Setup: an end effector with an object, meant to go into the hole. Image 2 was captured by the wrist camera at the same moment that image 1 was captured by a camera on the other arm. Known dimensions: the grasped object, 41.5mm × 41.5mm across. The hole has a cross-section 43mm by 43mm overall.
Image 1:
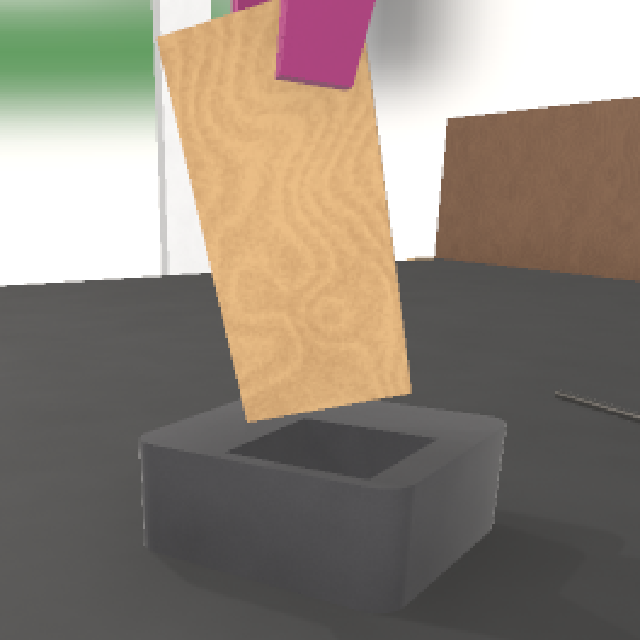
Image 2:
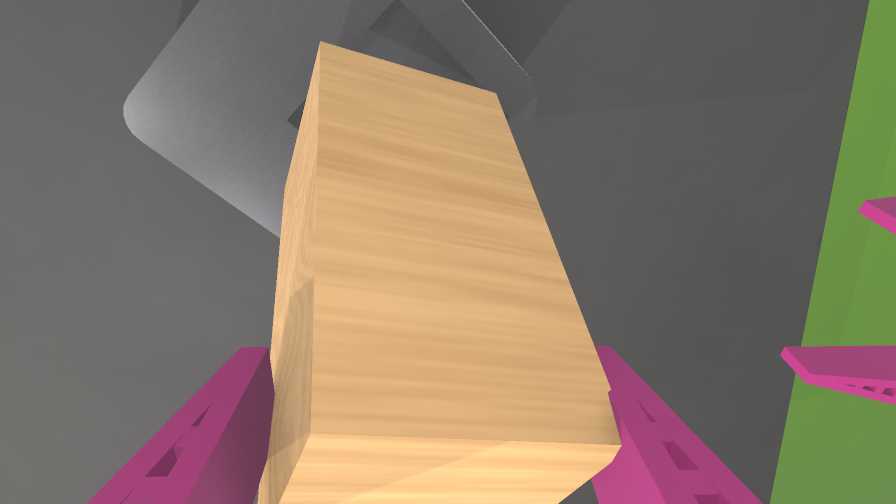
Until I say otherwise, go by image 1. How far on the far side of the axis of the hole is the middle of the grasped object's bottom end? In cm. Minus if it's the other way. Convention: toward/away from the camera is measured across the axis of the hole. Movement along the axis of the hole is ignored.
0.4
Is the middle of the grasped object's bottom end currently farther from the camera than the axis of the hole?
yes
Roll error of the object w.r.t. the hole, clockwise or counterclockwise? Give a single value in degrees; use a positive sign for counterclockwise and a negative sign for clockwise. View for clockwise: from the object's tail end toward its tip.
26
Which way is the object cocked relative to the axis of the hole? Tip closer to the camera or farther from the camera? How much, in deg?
7° farther
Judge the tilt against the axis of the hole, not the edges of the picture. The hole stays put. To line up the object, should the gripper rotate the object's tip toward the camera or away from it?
Rotate the tip 7° toward the camera.
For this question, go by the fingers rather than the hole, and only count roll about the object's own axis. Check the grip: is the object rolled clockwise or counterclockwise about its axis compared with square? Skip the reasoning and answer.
clockwise
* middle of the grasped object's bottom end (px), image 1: [330, 380]
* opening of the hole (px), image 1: [332, 445]
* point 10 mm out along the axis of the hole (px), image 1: [334, 409]
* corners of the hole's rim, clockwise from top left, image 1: [224, 452], [304, 418], [437, 438], [368, 479]
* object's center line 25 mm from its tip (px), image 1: [313, 288]
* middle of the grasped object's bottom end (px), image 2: [385, 143]
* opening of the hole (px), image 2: [400, 118]
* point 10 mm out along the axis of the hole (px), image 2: [401, 131]
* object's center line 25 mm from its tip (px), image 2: [393, 211]
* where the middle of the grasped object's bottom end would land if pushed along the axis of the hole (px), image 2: [385, 119]
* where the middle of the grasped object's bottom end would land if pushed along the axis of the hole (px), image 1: [327, 441]
